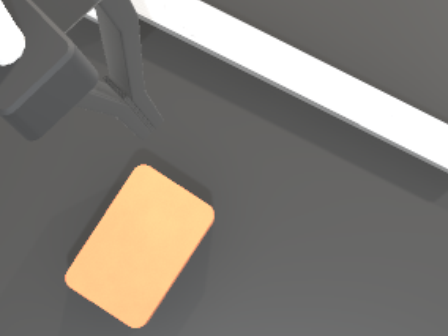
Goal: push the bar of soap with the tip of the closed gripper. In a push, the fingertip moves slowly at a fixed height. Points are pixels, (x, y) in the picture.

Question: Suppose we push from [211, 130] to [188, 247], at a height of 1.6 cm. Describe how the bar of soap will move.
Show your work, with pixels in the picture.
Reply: In the picture, it goes mostly down.
The center of mass is at [141, 246].
The push's line passes right of the center of mass.
Pushing down, right of the center of mass, turns it clockwise.
Answer: It slides, and turns clockwise by about 15° (seen from above).
